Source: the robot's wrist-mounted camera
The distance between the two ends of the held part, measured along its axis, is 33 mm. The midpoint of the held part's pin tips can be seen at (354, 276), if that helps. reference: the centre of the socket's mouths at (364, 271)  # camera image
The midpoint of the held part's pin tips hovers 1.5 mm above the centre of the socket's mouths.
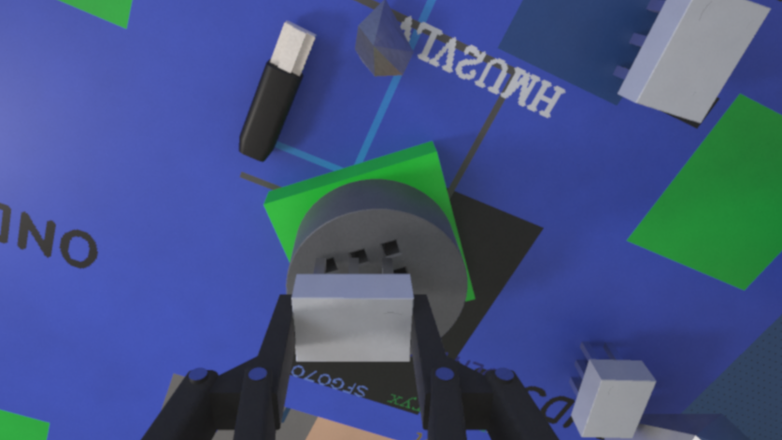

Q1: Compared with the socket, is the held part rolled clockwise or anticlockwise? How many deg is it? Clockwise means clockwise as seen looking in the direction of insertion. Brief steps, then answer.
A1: Across its leading end, its midline runs from (316, 276) to (391, 276)
Matched to the socket, that would run from (319, 285) to (389, 266)
So it's rolled about 18° clockwise
Final answer: 18° clockwise

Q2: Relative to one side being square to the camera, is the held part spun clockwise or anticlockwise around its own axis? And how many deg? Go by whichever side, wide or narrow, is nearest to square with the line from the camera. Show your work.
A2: Across its leading end, its midline runs from (316, 276) to (391, 276)
Square to the camera, that would run from (316, 275) to (391, 276)
So it's rolled about 1° anticlockwise
Final answer: 1° anticlockwise

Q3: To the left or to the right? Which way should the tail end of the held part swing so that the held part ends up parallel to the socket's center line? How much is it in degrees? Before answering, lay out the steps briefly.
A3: Leading end at (354, 276)
30 mm back along its center line: (353, 326)
If it were straight, that would be at (353, 326)
The difference has a component of 0.3 px to the left
At about 3.14 px/mm, that's 0.3 / 3.14 = 0.1 mm
Its tail end leans asin(0.1 / 30) = 0° that way
Final answer: 0°

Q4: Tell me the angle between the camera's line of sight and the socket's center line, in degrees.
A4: 32

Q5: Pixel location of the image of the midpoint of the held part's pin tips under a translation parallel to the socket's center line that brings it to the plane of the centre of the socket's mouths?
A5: (354, 274)

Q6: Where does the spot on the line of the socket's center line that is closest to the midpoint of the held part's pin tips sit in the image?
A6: (364, 273)
